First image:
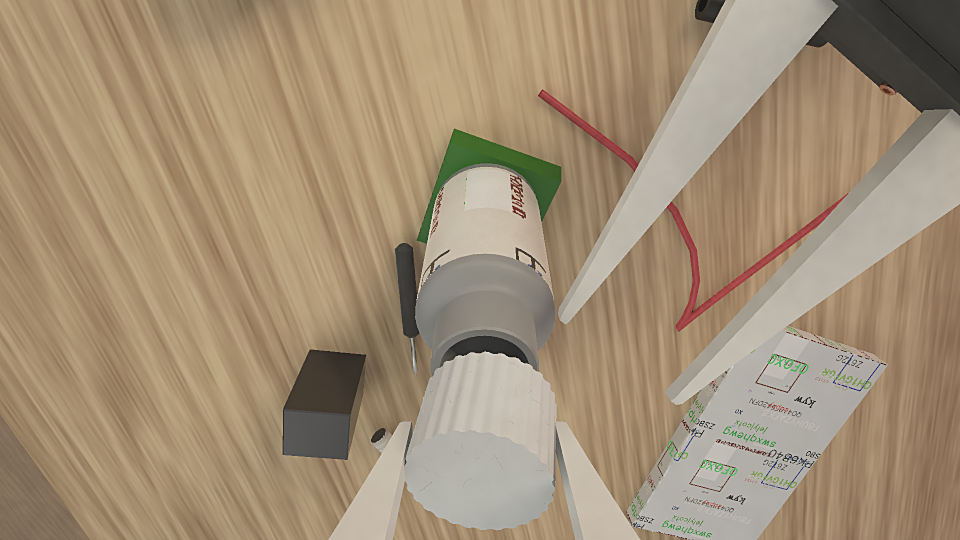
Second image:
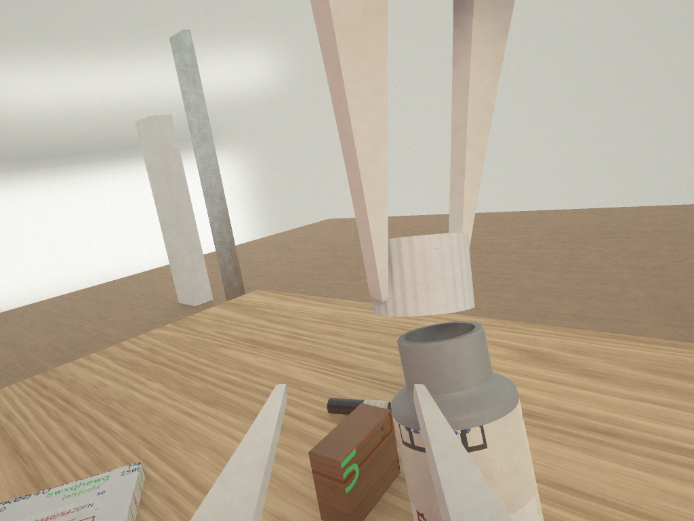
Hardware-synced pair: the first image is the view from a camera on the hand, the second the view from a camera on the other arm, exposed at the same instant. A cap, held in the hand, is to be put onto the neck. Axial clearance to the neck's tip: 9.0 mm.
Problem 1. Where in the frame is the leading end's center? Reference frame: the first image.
[490, 402]

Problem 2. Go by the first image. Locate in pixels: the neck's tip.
[484, 369]

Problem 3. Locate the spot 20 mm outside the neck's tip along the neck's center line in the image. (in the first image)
[484, 423]

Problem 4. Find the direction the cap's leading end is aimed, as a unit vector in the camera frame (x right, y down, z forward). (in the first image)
[0.13, -0.52, 0.84]

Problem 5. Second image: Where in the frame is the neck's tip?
[439, 332]

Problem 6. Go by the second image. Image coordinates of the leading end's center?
[423, 309]

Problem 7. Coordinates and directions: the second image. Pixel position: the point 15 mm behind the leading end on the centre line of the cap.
[420, 270]

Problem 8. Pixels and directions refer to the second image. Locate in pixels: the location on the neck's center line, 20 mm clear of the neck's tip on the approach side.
[428, 280]

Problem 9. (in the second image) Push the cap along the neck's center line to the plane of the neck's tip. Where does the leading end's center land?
[428, 332]

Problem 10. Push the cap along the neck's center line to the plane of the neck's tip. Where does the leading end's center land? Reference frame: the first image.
[490, 379]

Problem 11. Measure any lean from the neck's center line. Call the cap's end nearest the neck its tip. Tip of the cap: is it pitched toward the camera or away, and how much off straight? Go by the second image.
Toward, 3°

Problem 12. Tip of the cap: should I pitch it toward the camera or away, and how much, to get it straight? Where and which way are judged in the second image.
Away, 3°

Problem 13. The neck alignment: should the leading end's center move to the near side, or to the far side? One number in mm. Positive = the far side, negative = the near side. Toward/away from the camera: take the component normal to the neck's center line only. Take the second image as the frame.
-2

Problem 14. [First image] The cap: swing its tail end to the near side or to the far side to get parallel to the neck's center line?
Far side
